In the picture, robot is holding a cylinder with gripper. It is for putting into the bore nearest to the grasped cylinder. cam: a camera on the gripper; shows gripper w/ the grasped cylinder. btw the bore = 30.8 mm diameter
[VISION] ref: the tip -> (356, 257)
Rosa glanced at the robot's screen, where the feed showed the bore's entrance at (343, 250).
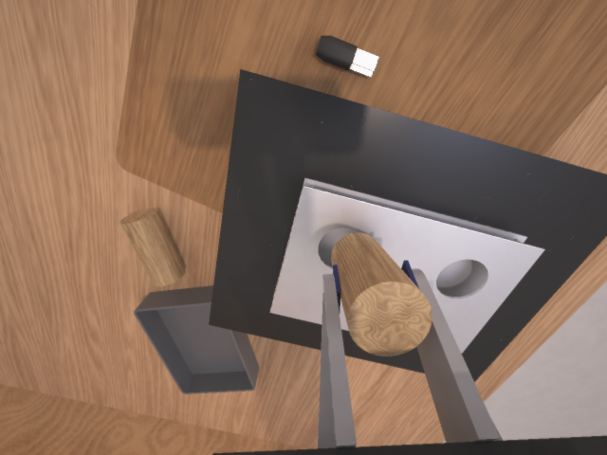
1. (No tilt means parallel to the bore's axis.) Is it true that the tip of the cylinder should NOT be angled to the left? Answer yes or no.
yes

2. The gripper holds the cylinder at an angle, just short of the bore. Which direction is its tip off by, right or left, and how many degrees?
Left, 5 degrees

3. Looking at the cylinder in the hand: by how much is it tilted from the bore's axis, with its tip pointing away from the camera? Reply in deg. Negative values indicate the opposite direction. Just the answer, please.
12

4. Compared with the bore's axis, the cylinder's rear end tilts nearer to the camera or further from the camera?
nearer

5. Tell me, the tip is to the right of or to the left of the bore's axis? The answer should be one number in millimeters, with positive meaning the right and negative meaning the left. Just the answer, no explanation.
7

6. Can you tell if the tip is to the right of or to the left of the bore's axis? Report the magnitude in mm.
7 mm right

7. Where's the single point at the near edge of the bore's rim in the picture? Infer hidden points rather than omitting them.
(339, 228)

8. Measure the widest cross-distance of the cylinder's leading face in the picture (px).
51

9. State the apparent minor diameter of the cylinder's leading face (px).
47

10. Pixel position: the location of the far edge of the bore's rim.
(346, 270)

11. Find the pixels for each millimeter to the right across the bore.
1.7

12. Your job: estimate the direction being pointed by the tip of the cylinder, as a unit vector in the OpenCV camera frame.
[0.01, -0.24, 0.97]

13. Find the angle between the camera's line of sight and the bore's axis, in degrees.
32

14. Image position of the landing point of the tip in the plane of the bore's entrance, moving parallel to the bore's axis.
(354, 248)

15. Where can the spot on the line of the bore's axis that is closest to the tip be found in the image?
(344, 258)

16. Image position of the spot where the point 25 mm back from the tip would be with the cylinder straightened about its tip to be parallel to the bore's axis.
(362, 284)

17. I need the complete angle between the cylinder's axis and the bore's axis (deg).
13
